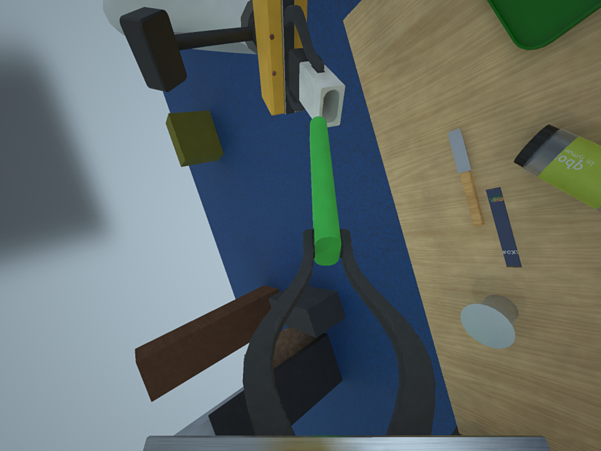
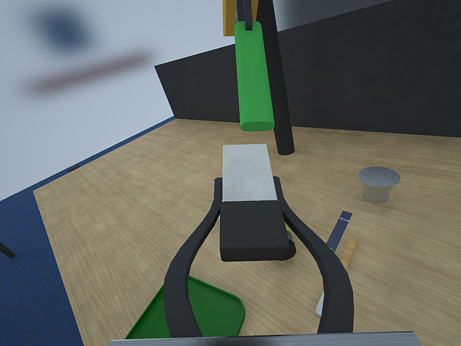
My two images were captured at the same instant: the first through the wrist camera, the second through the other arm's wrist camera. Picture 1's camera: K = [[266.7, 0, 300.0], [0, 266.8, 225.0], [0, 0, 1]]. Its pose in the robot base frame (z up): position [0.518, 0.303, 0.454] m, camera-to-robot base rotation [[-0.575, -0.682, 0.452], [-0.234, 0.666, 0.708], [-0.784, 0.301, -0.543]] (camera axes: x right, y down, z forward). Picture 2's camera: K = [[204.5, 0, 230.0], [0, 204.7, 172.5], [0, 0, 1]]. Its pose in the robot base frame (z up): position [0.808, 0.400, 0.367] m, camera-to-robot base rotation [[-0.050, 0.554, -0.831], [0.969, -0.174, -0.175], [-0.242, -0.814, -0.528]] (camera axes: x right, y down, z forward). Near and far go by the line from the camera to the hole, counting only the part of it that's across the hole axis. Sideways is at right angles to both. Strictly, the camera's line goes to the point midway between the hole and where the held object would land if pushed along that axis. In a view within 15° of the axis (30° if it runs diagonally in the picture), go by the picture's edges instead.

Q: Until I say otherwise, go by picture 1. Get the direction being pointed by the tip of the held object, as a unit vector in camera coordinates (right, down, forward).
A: [0.00, -0.77, 0.64]

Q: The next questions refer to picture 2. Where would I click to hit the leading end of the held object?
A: (257, 126)

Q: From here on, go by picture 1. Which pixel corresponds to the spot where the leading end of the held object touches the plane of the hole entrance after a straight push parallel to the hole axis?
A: (312, 123)

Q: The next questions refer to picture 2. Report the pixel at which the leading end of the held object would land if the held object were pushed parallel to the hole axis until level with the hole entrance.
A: (259, 138)

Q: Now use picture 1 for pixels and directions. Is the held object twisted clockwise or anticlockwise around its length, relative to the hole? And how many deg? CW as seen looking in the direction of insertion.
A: 2° anticlockwise

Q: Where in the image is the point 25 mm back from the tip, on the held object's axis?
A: (319, 151)

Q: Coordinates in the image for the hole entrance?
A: (331, 107)

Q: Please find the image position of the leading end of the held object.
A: (318, 132)

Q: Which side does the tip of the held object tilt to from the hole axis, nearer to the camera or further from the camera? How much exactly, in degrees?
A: 12° further

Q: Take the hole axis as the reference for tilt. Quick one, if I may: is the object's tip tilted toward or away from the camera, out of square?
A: Away

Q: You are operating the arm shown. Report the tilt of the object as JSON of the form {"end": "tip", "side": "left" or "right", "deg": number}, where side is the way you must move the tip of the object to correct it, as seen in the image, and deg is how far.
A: {"end": "tip", "side": "left", "deg": 15}

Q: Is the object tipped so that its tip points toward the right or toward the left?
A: Its tip points toward the right.

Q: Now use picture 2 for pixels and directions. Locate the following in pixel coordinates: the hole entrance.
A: (244, 153)

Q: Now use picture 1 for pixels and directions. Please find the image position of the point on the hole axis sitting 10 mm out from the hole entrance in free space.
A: (336, 114)

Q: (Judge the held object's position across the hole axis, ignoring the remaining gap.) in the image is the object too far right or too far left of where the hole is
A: too far left

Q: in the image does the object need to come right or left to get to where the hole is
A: right

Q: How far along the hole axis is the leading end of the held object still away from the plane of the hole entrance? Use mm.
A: 13.6 mm

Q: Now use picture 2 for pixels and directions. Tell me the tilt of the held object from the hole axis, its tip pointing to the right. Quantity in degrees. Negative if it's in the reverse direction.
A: -2

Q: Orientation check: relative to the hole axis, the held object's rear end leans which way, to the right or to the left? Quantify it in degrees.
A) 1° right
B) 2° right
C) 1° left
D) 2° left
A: B

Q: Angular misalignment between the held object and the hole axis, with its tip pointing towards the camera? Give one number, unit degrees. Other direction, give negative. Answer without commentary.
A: -19
